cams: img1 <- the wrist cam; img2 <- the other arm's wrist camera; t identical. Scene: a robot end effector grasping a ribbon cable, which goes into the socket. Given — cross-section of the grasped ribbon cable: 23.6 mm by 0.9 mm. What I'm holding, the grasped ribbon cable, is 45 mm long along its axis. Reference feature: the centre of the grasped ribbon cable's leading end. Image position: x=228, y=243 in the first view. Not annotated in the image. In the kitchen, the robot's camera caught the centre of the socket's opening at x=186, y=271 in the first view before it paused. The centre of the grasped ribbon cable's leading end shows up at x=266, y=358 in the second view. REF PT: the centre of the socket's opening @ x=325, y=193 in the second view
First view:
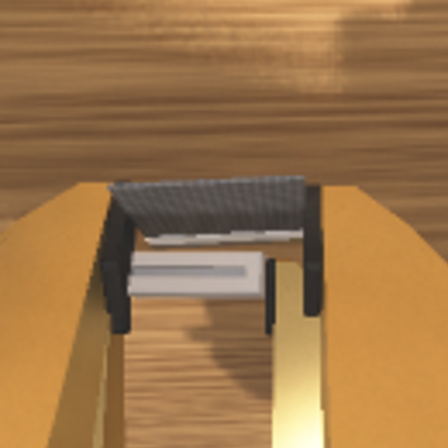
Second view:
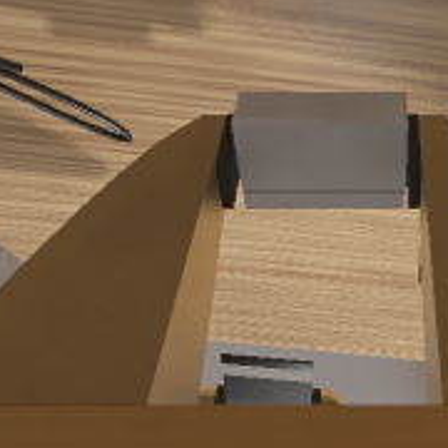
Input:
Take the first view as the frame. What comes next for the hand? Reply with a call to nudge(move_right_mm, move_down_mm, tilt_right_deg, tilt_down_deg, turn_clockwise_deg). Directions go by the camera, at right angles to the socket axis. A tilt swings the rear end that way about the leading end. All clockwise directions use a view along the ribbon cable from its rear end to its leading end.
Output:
nudge(-17.5, 0.4, -4, 4, 3)

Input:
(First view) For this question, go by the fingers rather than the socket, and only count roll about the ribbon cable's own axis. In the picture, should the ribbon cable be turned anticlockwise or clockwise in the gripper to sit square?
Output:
clockwise

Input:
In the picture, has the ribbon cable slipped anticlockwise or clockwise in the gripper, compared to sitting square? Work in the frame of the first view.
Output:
anticlockwise
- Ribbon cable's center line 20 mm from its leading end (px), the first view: x=220, y=219
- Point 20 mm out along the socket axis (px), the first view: x=168, y=265
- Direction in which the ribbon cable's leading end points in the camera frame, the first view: [-0.01, 0.20, 0.98]
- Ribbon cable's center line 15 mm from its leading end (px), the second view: x=268, y=385
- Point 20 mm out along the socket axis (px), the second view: x=329, y=255
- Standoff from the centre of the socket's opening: 63 mm
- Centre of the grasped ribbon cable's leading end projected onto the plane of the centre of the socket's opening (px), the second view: x=239, y=192
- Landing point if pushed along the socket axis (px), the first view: x=269, y=269

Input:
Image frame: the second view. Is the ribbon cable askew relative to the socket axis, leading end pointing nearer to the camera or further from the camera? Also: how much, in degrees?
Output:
5 deg nearer
